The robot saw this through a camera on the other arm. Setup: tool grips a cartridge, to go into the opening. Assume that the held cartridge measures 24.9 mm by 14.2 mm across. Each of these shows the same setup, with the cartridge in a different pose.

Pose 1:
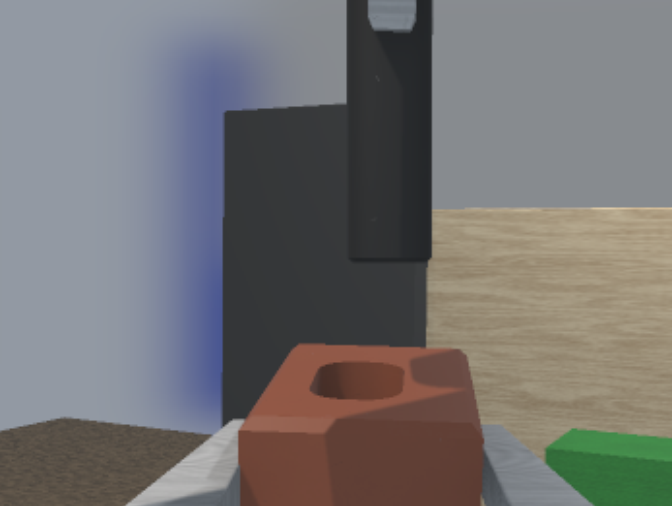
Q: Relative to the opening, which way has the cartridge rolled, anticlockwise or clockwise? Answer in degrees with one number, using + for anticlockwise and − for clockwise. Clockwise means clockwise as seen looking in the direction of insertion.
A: 0

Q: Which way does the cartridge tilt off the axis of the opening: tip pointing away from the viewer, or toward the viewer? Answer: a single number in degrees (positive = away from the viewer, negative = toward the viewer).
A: -7

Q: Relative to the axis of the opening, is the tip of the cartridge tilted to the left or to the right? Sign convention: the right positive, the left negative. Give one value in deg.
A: 1
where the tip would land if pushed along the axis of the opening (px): (388, 380)

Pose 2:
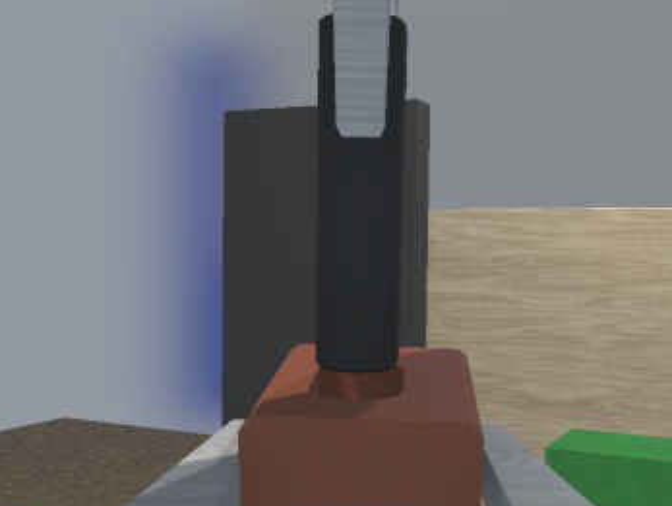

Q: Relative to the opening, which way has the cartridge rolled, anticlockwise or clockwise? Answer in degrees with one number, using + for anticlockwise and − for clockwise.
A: 0

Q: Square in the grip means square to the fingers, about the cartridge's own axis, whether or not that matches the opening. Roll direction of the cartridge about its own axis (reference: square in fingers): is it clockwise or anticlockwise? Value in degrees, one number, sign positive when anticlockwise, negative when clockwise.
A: 0

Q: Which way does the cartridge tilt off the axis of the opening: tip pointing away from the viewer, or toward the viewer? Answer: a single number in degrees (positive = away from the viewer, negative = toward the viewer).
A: 0

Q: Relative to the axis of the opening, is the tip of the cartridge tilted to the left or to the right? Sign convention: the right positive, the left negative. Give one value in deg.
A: 0
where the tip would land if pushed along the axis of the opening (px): (358, 379)

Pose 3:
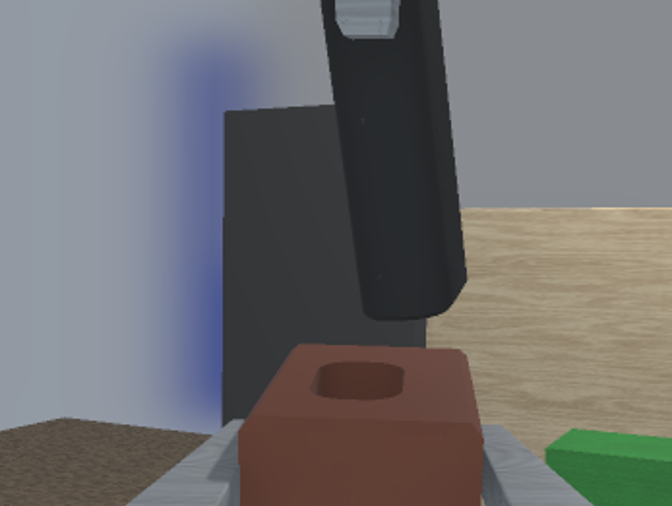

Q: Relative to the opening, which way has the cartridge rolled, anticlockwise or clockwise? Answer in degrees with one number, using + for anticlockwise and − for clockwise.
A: -12

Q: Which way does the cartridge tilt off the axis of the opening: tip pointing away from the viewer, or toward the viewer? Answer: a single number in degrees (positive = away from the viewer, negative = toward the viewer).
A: 5

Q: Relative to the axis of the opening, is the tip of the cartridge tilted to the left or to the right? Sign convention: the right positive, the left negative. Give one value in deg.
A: 8
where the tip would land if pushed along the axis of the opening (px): (414, 404)

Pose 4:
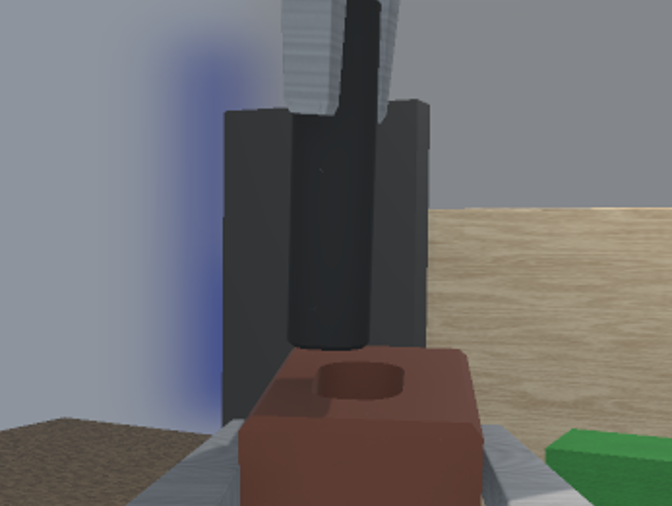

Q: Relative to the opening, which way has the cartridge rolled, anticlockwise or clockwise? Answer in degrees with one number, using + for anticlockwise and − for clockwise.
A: 4

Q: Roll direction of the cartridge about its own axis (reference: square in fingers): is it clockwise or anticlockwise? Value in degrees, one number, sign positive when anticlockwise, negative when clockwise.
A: 16

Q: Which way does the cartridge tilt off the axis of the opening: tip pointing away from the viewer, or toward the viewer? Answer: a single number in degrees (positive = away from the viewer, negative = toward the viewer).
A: -2

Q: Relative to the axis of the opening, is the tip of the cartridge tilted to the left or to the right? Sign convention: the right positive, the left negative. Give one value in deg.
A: -1
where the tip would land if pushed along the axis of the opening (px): (329, 378)

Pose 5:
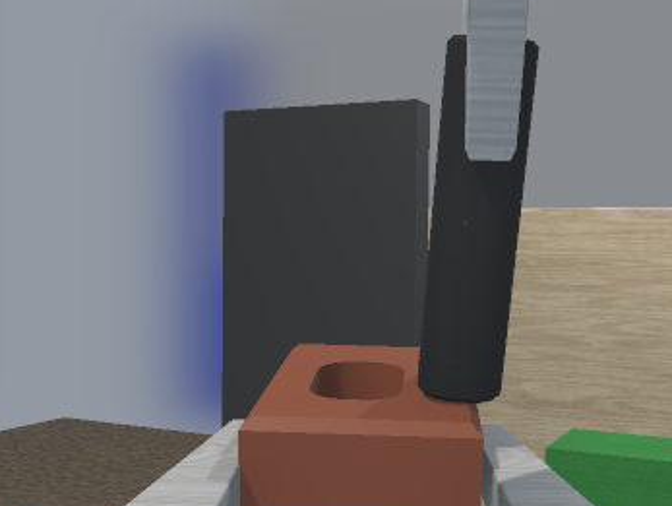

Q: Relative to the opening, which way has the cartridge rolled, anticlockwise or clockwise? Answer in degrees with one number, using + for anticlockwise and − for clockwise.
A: -1

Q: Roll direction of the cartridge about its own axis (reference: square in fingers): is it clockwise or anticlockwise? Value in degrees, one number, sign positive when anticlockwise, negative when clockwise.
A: 0

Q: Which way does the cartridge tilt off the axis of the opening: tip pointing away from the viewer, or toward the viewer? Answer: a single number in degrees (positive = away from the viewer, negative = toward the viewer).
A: 4

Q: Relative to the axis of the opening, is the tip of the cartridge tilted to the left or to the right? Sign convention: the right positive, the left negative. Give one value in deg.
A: -3
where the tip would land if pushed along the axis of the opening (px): (457, 385)

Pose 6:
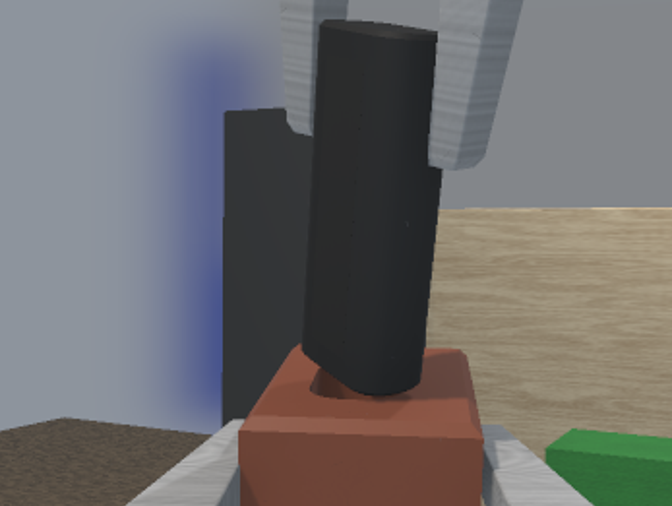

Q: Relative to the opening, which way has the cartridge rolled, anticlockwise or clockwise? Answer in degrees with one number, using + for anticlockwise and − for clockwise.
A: 38

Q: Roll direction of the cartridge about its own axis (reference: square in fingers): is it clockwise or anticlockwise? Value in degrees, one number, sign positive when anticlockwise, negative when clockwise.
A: -15

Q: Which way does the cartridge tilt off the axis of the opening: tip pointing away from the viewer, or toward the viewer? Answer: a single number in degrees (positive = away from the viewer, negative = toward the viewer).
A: 11

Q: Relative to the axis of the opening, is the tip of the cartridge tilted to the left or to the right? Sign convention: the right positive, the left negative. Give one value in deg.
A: -3
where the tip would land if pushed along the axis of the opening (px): (358, 383)

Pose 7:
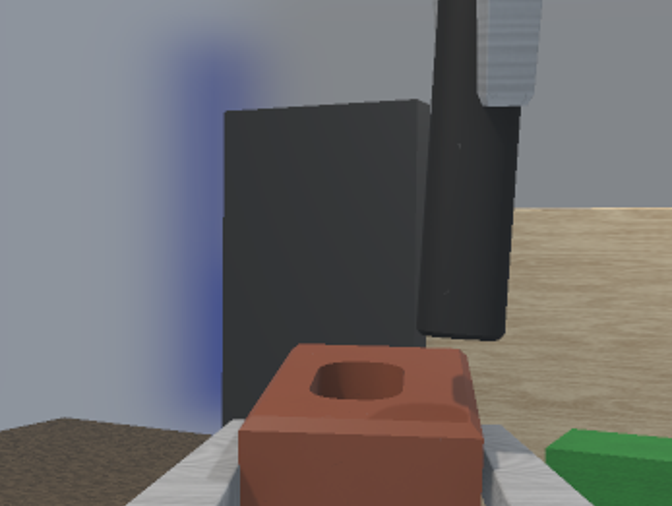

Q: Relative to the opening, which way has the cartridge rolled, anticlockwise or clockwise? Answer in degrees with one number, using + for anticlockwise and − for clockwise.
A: -5

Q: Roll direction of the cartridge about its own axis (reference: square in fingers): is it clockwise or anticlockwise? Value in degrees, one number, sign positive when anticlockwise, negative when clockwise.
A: -16

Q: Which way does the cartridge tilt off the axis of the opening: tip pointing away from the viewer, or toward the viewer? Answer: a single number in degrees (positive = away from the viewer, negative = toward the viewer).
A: -7

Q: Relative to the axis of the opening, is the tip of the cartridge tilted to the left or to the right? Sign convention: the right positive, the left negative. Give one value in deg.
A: -2
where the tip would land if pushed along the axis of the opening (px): (459, 396)
